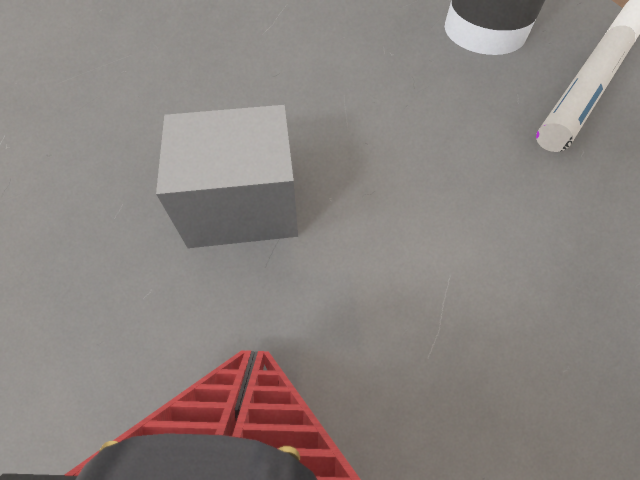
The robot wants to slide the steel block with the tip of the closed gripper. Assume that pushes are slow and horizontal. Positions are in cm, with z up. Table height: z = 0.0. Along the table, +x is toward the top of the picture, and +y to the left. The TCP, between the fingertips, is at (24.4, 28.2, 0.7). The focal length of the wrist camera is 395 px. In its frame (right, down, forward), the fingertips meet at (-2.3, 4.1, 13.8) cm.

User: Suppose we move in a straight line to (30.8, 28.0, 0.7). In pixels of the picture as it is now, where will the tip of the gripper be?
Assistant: (271, 206)

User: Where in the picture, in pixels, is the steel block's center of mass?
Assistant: (234, 178)

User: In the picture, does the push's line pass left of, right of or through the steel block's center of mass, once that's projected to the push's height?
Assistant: Right of it

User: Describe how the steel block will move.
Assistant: It slides, and turns counterclockwise by about 15° (seen from above).

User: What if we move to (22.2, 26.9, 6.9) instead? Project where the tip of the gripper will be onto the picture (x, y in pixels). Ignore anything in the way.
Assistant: (268, 390)
